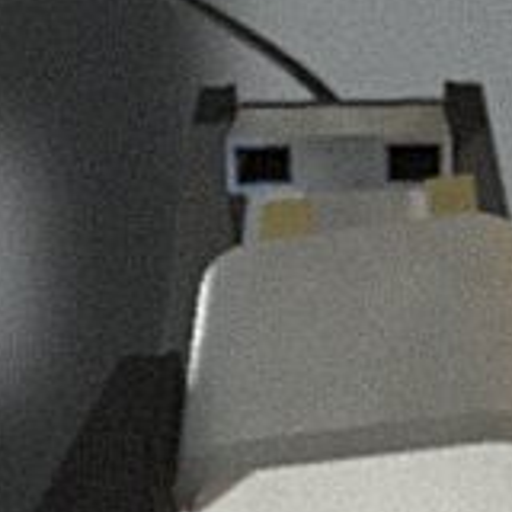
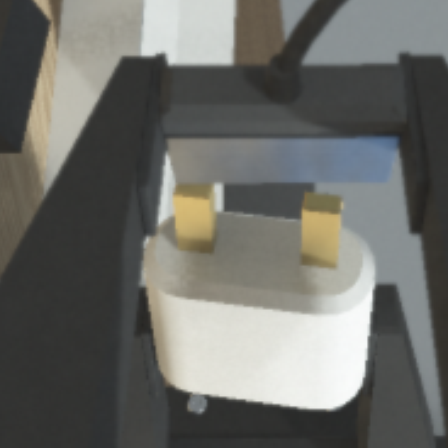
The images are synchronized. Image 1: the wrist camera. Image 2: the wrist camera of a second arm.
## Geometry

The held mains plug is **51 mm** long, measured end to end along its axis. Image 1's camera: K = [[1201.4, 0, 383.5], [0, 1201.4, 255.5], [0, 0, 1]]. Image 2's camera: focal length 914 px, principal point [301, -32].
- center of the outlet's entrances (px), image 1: [339, 163]
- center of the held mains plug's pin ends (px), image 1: [369, 197]
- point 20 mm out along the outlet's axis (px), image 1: [336, 206]
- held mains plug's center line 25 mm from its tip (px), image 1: [371, 326]
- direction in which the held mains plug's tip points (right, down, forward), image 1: [-0.02, -0.65, 0.76]
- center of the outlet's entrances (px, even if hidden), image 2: [283, 156]
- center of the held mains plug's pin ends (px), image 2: [257, 193]
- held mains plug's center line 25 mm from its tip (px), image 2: [259, 282]
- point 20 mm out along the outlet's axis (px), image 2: [283, 201]
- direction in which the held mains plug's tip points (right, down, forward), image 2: [0.01, -0.80, -0.60]
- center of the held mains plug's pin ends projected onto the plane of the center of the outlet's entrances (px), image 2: [255, 159]
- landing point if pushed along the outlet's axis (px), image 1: [368, 165]
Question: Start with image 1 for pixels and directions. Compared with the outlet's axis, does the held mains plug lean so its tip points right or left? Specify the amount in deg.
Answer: 1° left
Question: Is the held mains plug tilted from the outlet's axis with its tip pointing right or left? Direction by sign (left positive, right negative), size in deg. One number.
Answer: 1
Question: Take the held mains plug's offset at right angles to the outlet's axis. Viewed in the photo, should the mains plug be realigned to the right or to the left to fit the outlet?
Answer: Left
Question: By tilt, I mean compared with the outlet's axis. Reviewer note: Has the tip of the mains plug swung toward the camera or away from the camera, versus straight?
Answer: The tip has swung 20° toward the camera.
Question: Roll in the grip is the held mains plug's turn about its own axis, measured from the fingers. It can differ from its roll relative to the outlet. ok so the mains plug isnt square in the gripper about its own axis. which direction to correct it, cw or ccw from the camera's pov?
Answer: cw
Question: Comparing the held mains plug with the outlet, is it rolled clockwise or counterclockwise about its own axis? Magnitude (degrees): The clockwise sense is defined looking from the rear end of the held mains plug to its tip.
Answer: 9° counterclockwise
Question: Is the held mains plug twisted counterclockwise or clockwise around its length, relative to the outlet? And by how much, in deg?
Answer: 9° counterclockwise
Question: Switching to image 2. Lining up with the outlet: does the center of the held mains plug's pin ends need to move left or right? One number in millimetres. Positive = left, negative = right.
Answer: -4.3
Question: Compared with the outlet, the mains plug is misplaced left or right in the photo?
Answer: Left
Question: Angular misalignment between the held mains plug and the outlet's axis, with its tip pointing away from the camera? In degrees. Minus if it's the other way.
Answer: 20
